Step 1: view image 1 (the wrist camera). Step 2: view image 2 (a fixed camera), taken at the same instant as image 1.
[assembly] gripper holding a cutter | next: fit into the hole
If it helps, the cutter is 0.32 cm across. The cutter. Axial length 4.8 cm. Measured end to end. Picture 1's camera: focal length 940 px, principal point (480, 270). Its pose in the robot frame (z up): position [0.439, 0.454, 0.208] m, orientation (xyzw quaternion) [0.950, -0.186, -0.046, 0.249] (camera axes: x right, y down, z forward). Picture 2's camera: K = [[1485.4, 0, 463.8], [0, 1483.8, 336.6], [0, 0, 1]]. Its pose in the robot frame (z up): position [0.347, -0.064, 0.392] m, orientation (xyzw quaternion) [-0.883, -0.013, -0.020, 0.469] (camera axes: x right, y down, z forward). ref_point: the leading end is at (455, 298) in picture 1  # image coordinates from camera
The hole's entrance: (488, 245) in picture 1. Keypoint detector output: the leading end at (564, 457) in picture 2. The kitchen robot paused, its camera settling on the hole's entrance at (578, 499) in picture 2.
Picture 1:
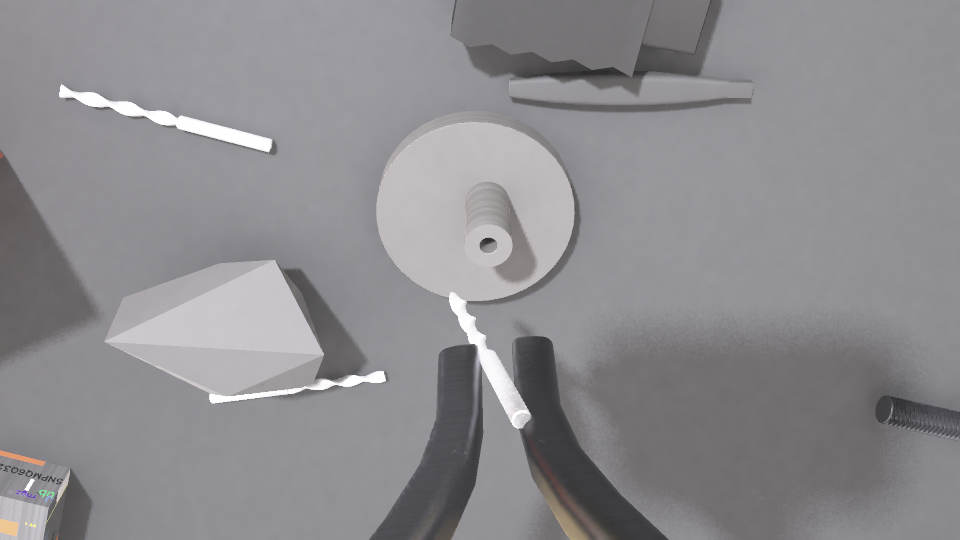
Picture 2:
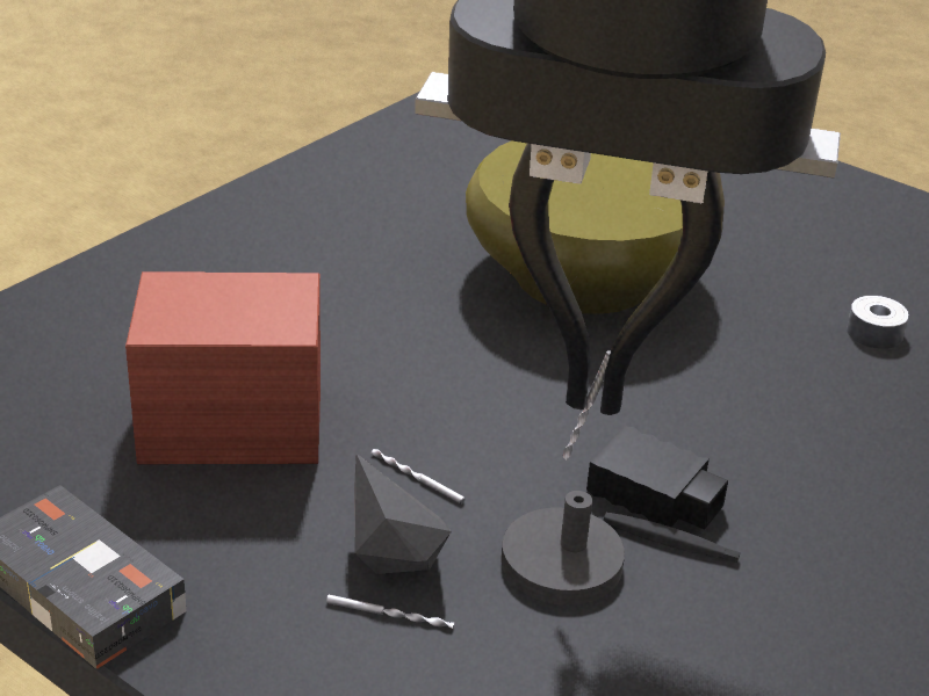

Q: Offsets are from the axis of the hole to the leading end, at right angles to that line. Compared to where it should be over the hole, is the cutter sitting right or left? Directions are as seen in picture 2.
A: left

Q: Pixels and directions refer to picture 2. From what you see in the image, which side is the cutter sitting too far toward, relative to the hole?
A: The left

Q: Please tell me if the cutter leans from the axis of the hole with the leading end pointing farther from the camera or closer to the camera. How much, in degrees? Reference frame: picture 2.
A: Closer, 4 degrees

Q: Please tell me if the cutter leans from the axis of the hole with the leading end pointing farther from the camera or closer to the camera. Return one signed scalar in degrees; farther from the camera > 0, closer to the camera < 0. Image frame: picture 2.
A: -4

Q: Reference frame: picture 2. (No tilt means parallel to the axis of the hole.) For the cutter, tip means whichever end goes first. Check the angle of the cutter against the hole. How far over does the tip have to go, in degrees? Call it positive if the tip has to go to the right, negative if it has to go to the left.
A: +15°

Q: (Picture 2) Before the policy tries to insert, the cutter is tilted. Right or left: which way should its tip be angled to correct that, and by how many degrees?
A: Right, 15 degrees
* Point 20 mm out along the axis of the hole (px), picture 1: (489, 293)
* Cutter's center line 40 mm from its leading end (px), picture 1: (508, 394)
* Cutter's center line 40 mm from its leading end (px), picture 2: (603, 371)
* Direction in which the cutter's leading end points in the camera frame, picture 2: [-0.31, 0.81, 0.50]
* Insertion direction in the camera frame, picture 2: [-0.05, 0.83, 0.56]
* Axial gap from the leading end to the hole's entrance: 19.2 mm
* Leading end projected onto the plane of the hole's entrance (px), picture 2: (560, 496)
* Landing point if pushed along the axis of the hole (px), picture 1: (457, 252)
